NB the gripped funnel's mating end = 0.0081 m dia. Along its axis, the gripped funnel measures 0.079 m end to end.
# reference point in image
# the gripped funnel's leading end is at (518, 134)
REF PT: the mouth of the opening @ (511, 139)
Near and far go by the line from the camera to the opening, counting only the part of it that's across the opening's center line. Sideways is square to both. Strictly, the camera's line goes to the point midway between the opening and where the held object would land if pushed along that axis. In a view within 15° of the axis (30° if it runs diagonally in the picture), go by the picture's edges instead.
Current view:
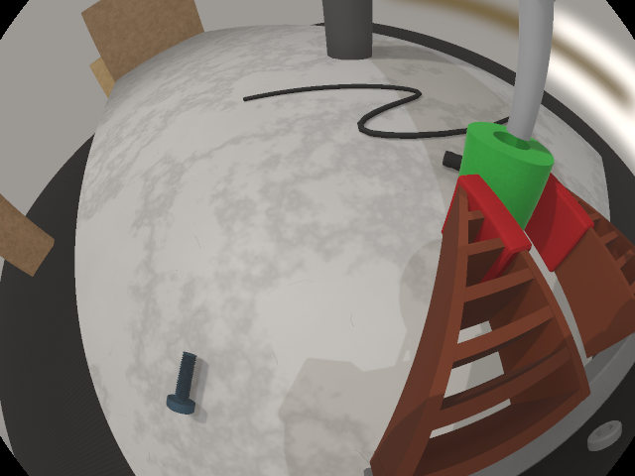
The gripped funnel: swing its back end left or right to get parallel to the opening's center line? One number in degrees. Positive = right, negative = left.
-2
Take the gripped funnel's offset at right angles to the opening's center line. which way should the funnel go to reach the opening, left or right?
left
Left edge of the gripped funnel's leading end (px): (506, 129)
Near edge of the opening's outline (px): (510, 145)
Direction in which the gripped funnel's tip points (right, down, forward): [0.10, 0.69, 0.72]
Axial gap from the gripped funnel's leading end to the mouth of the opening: 1.6 mm
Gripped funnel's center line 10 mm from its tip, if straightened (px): (525, 95)
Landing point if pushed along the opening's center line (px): (516, 140)
